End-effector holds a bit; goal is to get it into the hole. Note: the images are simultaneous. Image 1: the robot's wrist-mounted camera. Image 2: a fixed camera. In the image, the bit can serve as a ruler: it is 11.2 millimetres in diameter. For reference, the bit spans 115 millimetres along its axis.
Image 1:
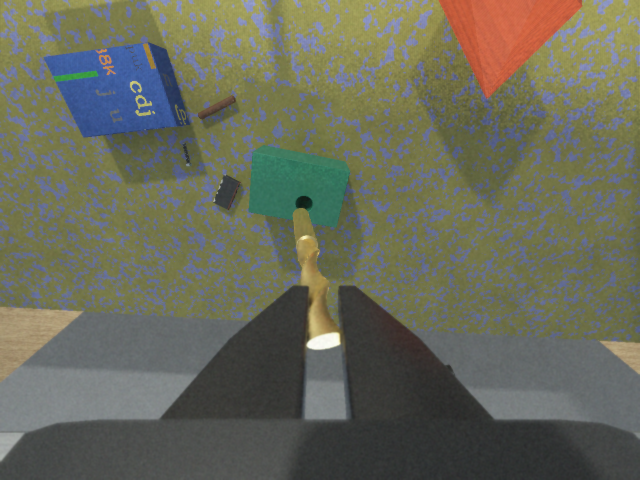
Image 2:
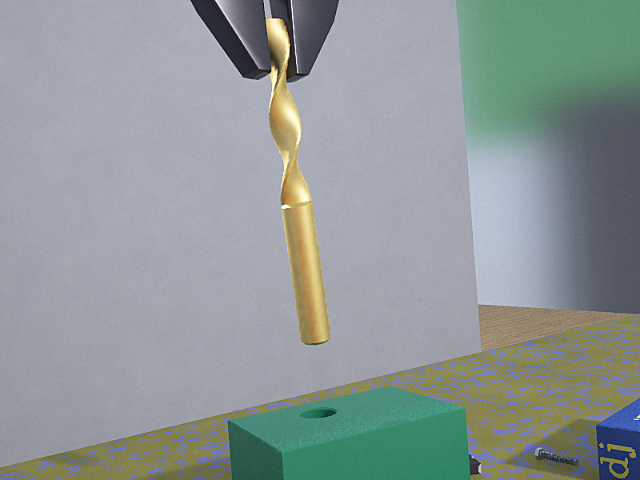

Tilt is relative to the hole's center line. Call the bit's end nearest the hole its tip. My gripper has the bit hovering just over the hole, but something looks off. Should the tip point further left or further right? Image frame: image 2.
Further left.
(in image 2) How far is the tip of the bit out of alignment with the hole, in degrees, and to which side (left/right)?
3.7 degrees, right
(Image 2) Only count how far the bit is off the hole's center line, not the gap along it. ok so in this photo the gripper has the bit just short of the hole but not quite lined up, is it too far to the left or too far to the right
too far to the right
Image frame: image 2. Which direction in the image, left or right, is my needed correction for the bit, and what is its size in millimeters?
Left, 1.5 mm
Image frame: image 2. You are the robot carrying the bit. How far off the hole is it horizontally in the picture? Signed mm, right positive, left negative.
+1.5 mm
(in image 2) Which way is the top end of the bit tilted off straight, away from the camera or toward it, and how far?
Toward the camera, 7.6 degrees
